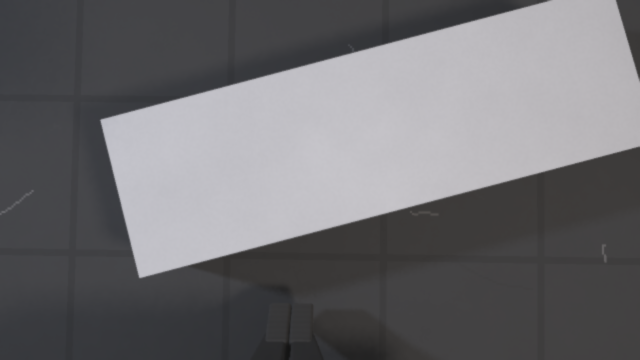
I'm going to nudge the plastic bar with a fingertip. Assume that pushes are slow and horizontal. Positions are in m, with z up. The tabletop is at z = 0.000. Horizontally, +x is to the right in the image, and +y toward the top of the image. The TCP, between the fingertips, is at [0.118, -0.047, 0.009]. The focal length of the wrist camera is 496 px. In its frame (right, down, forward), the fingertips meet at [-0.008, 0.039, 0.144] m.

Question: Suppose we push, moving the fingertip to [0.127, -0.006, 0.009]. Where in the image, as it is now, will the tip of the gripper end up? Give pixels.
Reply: [324, 171]

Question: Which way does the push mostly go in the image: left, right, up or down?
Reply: up

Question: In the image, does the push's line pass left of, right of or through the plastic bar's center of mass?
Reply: Left of it

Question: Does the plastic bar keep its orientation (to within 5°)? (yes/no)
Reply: no
